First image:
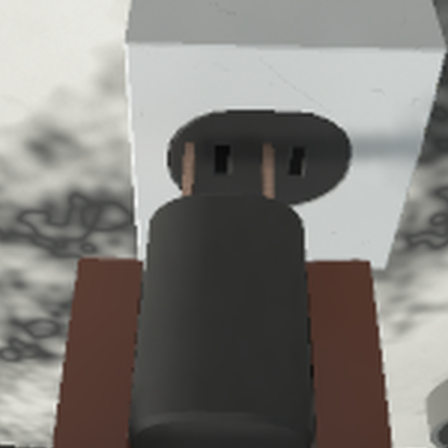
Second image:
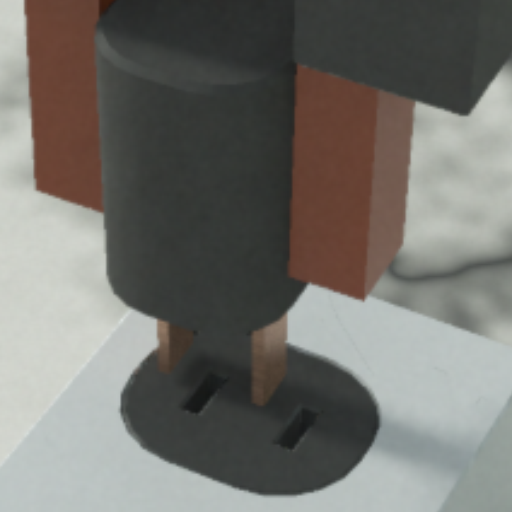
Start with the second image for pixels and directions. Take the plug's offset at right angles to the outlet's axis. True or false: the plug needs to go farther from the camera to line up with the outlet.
False

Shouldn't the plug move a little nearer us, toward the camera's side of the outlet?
Yes

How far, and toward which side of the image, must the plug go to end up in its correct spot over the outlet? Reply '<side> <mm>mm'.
right 3mm

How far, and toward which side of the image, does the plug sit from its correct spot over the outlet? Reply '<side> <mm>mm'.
left 3mm
